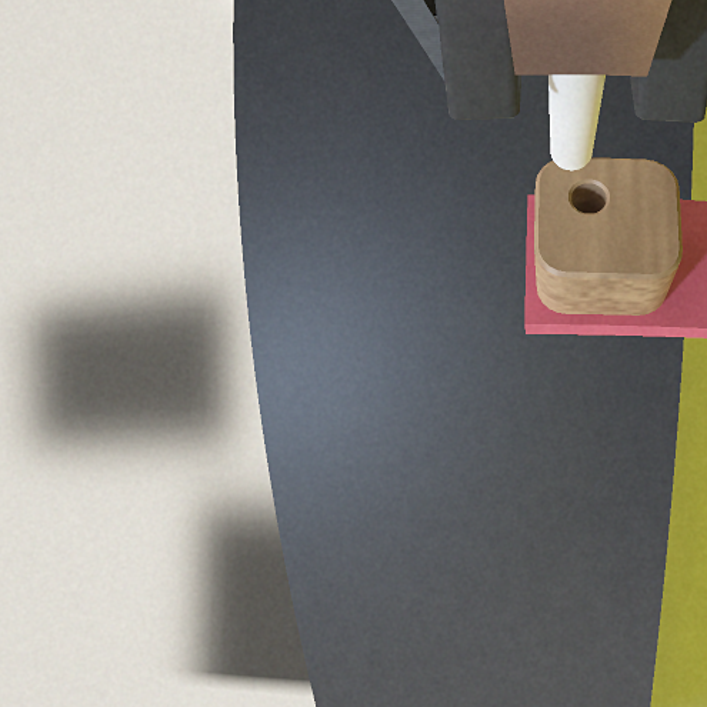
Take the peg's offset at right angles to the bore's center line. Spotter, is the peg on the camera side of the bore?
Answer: Yes
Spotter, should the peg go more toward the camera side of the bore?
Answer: No
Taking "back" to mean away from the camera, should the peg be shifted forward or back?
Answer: back
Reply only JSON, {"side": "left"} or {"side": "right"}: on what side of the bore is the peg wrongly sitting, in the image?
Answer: {"side": "left"}
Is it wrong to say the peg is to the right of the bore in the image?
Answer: Yes
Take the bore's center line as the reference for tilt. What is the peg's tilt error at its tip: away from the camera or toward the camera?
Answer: The tip is off by 15° away from the camera.
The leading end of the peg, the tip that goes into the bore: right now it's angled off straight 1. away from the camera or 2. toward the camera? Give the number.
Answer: 1
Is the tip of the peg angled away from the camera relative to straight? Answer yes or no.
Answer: yes
